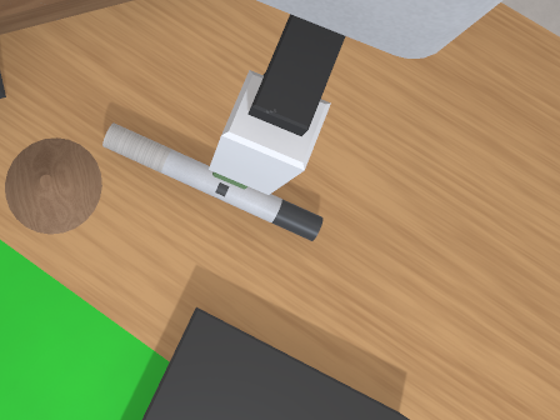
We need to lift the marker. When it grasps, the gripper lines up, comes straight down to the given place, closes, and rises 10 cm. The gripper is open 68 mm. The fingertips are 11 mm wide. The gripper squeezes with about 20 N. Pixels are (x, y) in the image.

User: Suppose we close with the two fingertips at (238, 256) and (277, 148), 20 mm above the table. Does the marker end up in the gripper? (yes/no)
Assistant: no
